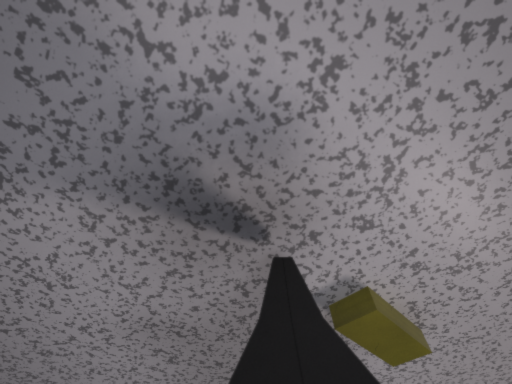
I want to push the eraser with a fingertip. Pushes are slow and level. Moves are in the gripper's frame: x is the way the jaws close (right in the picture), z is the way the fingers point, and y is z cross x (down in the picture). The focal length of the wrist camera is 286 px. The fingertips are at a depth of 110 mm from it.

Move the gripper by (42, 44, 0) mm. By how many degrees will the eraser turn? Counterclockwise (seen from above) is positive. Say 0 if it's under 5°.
0
